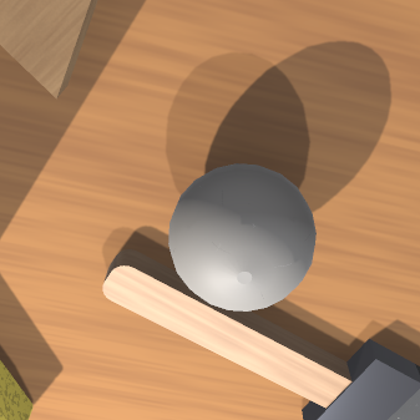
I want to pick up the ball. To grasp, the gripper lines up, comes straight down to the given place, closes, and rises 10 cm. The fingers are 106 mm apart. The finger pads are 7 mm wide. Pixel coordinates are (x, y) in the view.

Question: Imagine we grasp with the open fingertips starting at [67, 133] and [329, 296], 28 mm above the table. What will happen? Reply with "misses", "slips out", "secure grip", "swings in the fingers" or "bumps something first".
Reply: secure grip
